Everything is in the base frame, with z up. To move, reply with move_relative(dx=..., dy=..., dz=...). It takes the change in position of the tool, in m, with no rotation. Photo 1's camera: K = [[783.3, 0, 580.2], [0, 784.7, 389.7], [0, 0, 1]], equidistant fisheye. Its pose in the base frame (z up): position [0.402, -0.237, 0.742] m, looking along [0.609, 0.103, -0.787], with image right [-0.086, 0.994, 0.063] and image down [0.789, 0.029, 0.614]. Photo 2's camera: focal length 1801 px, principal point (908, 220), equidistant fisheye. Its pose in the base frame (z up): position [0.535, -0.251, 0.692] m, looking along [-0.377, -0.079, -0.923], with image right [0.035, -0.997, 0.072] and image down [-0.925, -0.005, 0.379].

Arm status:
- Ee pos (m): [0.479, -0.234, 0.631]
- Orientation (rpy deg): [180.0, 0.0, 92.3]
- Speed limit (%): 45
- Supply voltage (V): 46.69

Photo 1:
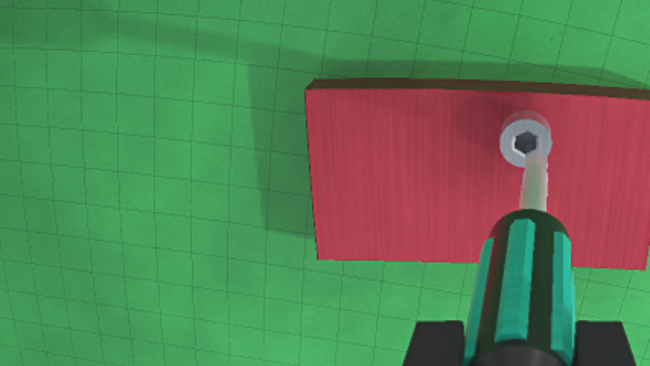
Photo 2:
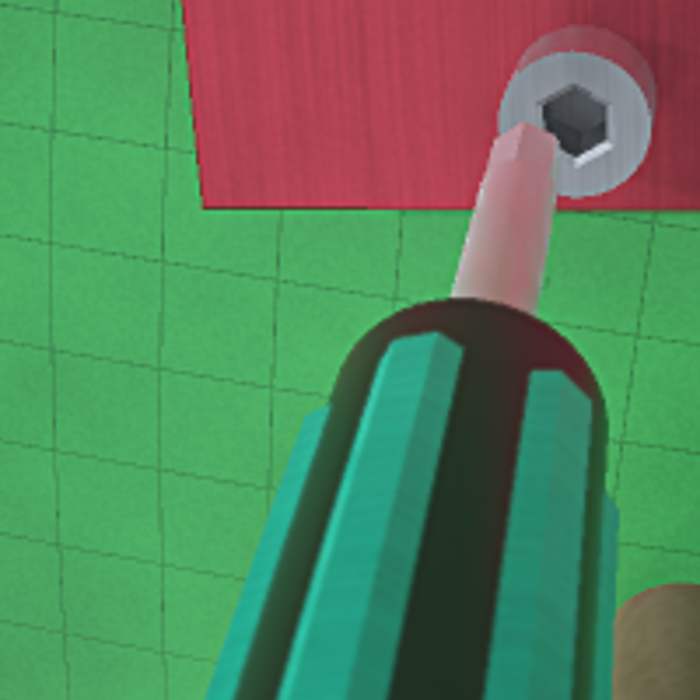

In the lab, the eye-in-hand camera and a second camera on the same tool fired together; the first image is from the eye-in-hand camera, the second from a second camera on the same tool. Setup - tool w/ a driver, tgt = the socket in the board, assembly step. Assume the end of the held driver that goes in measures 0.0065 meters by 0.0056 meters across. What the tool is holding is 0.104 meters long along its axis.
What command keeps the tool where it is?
move_relative(dx=0.000, dy=0.000, dz=0.000)
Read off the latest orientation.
[180.0, 0.0, 92.3]
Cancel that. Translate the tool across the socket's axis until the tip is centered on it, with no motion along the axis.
move_relative(dx=-0.001, dy=-0.003, dz=0.000)
